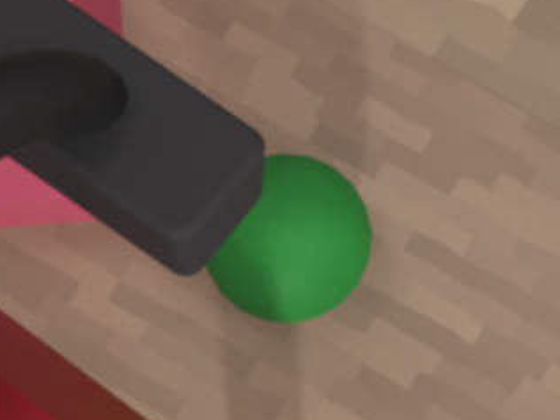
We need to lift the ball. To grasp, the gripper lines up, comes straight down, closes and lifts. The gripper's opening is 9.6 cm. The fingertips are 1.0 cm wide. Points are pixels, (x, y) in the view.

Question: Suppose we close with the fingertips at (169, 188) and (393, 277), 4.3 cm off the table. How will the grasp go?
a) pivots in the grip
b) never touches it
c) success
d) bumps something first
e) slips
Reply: c
